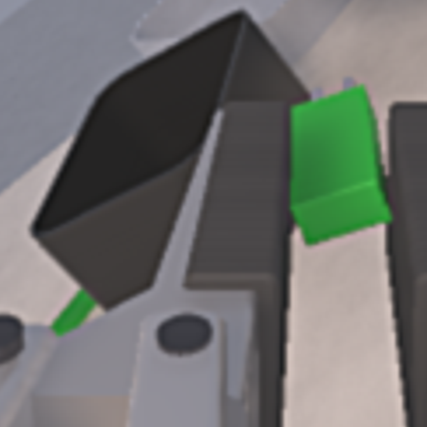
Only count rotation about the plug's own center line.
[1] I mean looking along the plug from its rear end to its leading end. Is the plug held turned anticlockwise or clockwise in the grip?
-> Anticlockwise
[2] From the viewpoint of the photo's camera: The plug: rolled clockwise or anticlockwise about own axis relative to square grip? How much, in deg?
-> Anticlockwise, 19°
